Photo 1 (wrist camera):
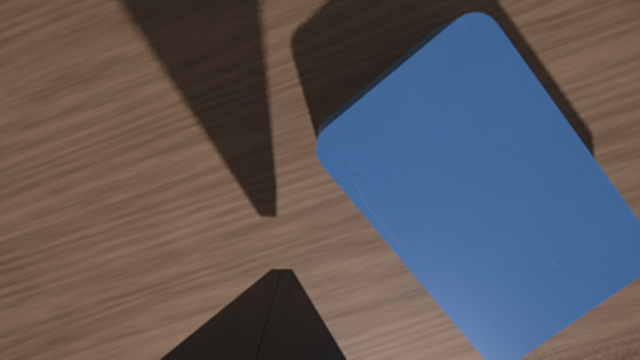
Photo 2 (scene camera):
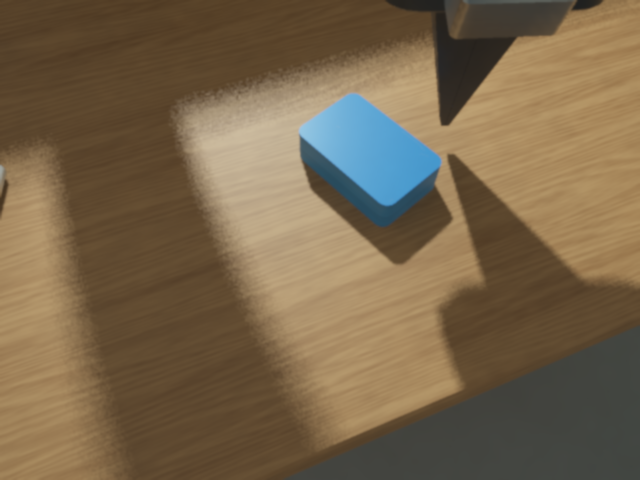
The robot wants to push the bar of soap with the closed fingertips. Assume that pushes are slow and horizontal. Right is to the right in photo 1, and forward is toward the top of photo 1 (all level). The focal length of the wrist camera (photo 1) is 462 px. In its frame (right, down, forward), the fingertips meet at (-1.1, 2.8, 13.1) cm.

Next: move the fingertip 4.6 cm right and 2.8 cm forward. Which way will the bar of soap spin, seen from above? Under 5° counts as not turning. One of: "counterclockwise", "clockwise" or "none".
clockwise
